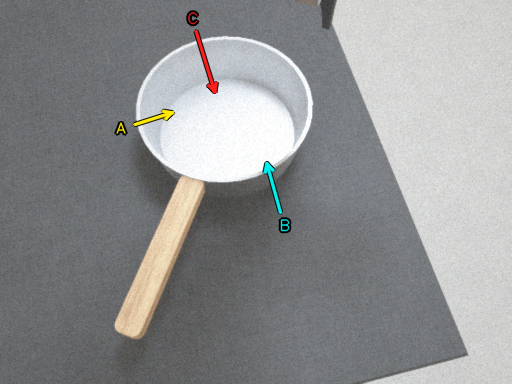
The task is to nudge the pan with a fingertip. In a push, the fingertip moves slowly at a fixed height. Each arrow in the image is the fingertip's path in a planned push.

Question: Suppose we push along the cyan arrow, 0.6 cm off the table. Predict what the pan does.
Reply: It slides, and turns counterclockwise by about 15° (seen from above).
